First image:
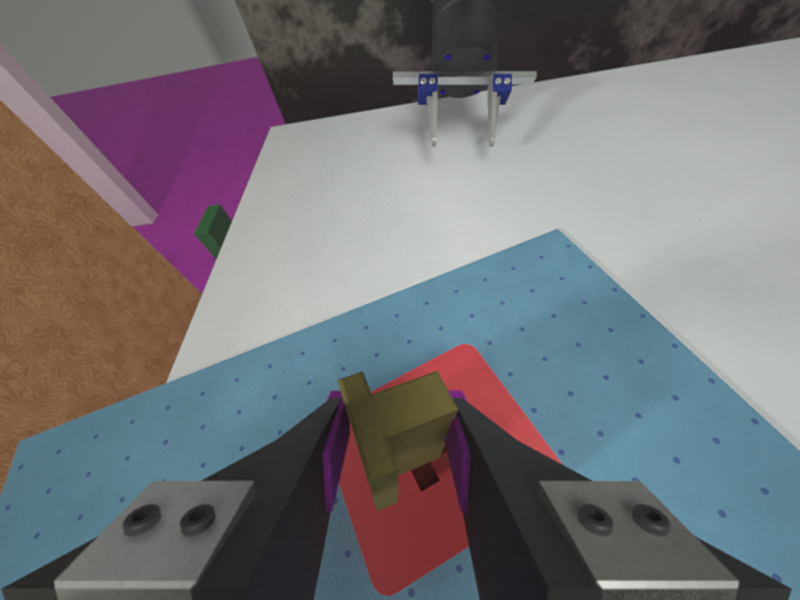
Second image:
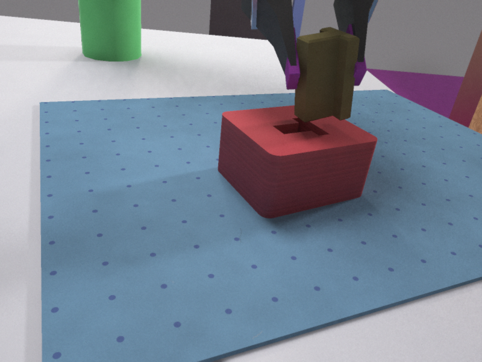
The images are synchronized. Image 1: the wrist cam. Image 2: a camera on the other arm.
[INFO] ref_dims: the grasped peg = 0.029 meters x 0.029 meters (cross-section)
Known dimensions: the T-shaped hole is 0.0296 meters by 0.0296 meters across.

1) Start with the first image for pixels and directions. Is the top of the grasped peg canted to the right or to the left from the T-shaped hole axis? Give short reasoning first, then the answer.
Tip at (399, 456)
50 mm back along its center line: (401, 406)
If it were straight, that would be at (374, 419)
The difference has a component of 25.7 px to the right
At about 3.57 px/mm, that's 25.7 / 3.57 = 7.2 mm
Its top leans asin(7.2 / 50) = 8° that way, so its tip points to the left
Final answer: right
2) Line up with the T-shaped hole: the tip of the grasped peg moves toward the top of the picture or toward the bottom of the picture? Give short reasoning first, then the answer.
Tip at (399, 456), T-shaped hole at (434, 437)
Gap along the axis ≈ 6.6 mm
Pushed straight in, it lands at (401, 459)
Its miss has a component of 20.6 px toward the bottom of the picture
Scale that way ≈ 2.57 px/mm
Offset = 20.6 / 2.57 = 8.0 mm
Final answer: up
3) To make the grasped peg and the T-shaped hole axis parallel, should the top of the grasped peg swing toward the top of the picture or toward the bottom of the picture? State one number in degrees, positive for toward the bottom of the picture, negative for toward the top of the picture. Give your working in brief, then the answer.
Tip at (399, 456)
50 mm back along its center line: (401, 406)
If it were straight, that would be at (374, 419)
The difference has a component of 12.9 px toward the top of the picture
At about 3.65 px/mm, that's 12.9 / 3.65 = 3.5 mm
Its top leans asin(3.5 / 50) = 4° that way, so its tip points toward the bottom of the picture
Final answer: 4
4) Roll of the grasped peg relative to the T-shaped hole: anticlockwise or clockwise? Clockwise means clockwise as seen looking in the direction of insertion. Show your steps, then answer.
Across its tip, its midline runs from (367, 469) to (430, 443)
Matched to the T-shaped hole, that would run from (368, 472) to (428, 441)
So it's rolled about 4° clockwise
Final answer: clockwise
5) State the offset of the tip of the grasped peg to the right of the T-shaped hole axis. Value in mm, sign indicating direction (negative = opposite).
-14.2
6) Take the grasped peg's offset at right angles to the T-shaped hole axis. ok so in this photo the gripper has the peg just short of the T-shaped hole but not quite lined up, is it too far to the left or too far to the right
too far to the left
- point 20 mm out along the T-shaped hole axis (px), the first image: (432, 424)
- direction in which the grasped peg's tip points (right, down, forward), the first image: [0.00, 0.64, 0.77]
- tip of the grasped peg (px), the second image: (318, 115)
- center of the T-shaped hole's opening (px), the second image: (297, 127)
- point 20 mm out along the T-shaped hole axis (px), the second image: (302, 97)
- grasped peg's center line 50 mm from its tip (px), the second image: (323, 36)
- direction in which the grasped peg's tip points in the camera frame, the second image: [0.04, 0.83, 0.56]
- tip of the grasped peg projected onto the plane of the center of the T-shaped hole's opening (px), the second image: (316, 124)
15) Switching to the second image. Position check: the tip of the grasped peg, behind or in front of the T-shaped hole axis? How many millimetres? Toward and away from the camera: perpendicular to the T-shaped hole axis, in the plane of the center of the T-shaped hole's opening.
behind, 11.2 mm
